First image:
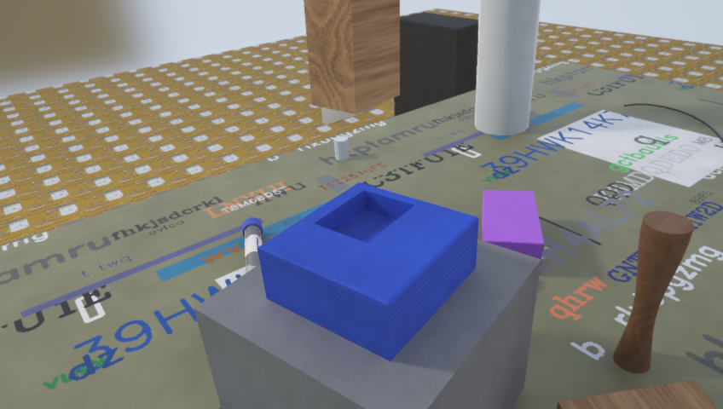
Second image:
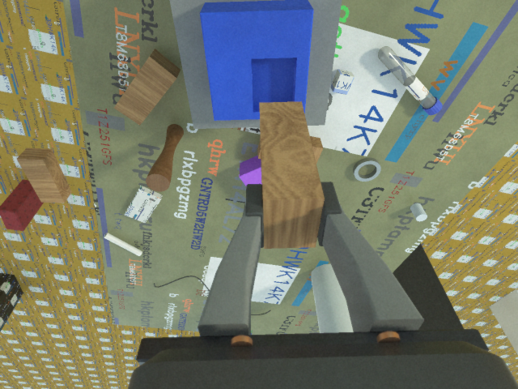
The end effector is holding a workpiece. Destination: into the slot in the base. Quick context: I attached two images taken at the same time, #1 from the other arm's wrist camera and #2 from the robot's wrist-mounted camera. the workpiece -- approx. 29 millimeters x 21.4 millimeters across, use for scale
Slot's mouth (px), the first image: (365, 214)
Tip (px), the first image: (356, 100)
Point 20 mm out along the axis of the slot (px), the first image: (362, 173)
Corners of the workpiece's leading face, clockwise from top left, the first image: (311, 105), (357, 88), (399, 95), (355, 114)
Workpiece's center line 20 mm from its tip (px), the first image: (354, 48)
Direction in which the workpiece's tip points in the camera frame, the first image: [0.03, 0.89, 0.46]
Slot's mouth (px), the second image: (273, 86)
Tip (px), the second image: (279, 126)
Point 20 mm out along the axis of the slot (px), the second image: (275, 100)
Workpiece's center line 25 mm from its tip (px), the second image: (283, 155)
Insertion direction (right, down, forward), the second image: [-0.02, -0.68, 0.74]
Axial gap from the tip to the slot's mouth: 52.0 mm
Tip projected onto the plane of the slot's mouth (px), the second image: (274, 86)
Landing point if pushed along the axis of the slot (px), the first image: (364, 214)

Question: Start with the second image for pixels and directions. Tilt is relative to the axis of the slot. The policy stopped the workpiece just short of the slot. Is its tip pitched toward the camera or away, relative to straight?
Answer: Its tip is pitched toward the camera.

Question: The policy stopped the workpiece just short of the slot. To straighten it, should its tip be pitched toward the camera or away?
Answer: Its tip should be pitched away from the camera.

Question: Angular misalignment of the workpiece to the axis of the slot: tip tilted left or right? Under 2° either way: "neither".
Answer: neither

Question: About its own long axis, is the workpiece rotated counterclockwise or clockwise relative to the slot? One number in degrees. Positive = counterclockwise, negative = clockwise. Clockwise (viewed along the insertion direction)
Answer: 0

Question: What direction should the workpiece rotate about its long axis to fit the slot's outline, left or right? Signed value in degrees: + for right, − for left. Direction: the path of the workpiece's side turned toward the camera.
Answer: 0

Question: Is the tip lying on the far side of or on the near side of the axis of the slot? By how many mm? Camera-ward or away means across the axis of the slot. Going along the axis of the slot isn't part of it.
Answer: 0.2 mm to the near side

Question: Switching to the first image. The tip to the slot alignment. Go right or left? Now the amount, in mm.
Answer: 0.5 mm right
